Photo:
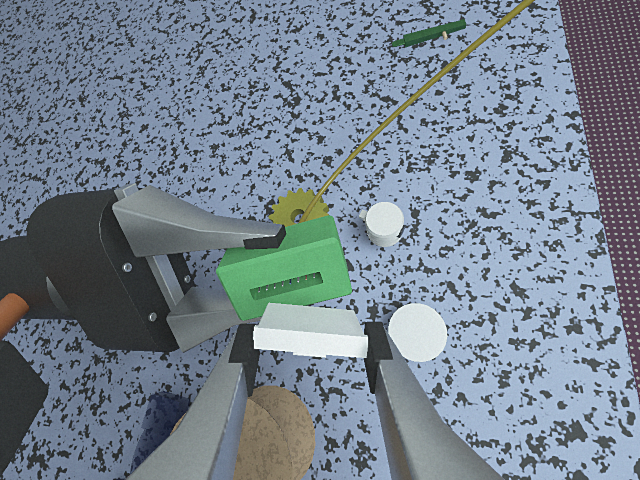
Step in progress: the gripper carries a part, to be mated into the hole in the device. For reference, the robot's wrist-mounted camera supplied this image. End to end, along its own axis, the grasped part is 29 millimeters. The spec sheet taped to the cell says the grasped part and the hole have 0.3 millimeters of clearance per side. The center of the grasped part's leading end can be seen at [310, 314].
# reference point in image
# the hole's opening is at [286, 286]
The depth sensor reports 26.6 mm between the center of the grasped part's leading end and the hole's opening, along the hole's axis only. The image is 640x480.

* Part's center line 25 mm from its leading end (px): [310, 338]
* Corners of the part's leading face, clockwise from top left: [267, 302], [354, 310], [352, 325], [266, 317]
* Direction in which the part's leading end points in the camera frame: [-0.03, -0.10, 0.99]
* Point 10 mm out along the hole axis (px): [284, 298]
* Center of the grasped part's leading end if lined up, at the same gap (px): [282, 321]
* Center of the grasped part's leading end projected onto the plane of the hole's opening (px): [310, 279]
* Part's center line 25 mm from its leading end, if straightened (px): [310, 360]
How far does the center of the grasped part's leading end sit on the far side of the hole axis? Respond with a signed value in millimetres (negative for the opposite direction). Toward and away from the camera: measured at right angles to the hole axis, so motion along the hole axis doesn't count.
-5
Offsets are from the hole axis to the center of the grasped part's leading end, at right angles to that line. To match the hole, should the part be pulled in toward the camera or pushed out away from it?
Pushed out
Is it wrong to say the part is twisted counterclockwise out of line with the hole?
Yes
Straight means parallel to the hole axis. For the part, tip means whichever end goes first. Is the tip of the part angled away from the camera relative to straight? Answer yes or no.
yes
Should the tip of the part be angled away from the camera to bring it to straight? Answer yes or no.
no
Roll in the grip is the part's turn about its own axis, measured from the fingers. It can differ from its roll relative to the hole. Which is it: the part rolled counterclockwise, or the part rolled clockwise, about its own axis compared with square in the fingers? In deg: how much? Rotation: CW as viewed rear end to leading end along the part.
Clockwise, 6°
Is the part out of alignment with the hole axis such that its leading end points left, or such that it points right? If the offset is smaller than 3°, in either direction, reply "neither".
neither
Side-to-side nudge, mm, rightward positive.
-12 mm
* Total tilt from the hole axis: 20°
